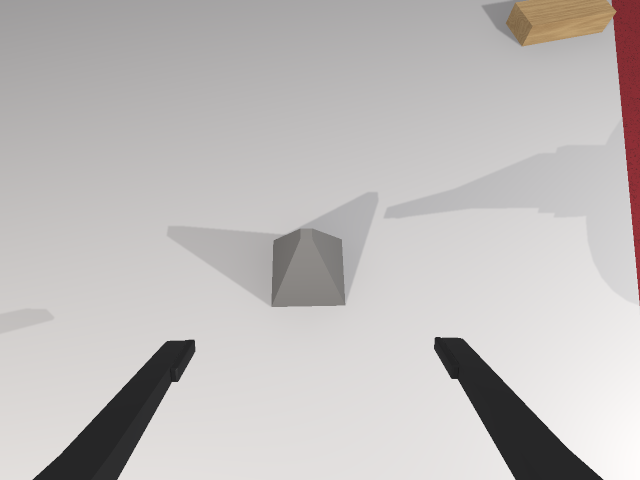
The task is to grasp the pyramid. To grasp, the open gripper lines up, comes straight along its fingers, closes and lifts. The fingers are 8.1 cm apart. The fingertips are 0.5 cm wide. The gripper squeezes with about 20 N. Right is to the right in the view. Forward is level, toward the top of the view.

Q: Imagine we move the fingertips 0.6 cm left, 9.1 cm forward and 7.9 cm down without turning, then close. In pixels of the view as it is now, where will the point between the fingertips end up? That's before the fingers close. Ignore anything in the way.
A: [307, 221]

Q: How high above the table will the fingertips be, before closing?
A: 3.6 cm

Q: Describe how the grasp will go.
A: It slips out of the fingers as they lift.

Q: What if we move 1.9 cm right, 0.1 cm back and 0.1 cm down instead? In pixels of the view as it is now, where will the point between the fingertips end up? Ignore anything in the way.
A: [371, 346]
